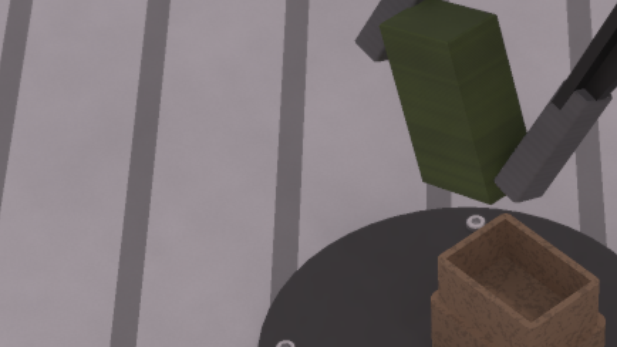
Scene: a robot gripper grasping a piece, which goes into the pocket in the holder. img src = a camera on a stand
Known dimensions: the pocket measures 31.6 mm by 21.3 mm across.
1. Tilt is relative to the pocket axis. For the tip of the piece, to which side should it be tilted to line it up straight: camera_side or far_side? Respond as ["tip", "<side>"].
["tip", "far_side"]
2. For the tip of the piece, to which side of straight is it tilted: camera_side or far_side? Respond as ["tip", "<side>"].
["tip", "camera_side"]
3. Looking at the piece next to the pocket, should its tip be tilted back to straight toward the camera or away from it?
Its tip should be tilted back away from the camera.
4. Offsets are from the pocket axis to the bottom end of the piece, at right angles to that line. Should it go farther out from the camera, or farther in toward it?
Farther in toward the camera, 6.1 mm.
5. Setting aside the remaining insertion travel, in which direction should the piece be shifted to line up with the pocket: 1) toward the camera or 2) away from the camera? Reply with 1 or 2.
1
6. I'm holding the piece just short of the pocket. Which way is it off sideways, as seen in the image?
Left.
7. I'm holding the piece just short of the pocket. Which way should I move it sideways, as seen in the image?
Right.
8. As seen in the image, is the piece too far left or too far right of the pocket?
Too far left
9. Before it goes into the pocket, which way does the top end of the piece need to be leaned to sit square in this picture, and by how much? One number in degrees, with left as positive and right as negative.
-13°
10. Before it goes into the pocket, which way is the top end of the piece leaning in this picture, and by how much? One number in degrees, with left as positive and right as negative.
13°
